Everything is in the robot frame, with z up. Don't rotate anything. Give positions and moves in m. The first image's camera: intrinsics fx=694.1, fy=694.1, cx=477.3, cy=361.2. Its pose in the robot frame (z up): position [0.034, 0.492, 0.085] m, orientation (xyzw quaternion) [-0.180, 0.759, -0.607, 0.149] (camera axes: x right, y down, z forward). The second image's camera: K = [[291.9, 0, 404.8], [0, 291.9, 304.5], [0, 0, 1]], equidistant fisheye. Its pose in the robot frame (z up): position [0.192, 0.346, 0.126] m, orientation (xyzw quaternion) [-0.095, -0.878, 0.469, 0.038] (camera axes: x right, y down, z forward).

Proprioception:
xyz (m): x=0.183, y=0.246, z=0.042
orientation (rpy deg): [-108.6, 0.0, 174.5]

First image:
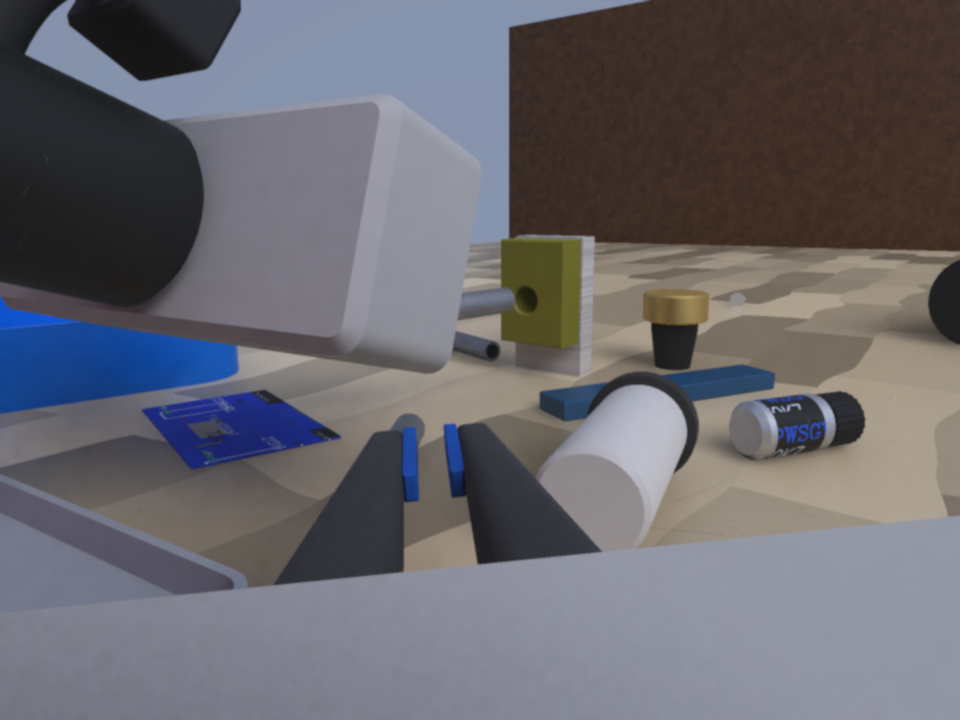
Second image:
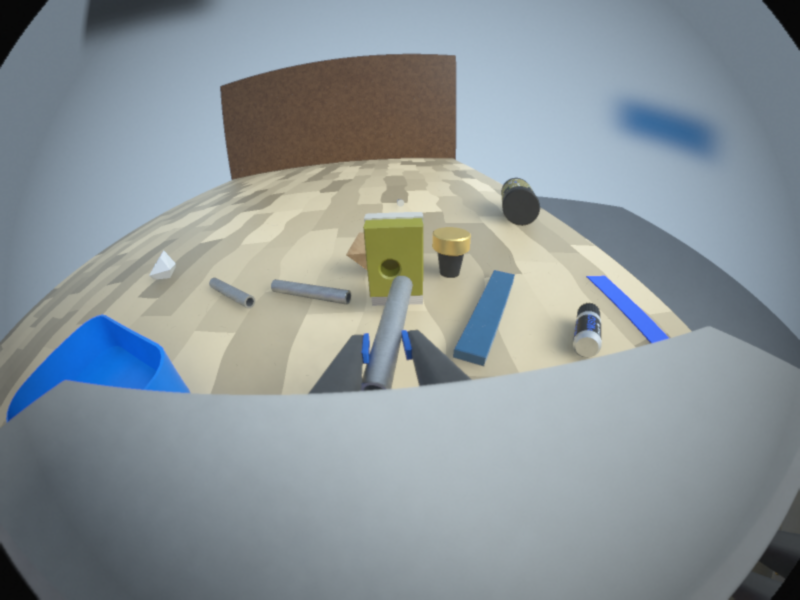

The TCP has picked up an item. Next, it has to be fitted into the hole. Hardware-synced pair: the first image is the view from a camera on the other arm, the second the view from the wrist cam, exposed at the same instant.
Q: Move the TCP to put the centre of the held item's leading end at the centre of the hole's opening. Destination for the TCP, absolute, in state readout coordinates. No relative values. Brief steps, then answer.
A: Now at x=0.183, y=0.246, z=0.042
Move by x=0.003, y=-0.029, z=-0.004
x: 0.183 + 0.003 = 0.186
y: 0.246 - 0.029 = 0.217
z: 0.042 - 0.004 = 0.038
=> x=0.186, y=0.217, z=0.038
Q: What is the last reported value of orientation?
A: [-108.6, 0.0, 174.5]
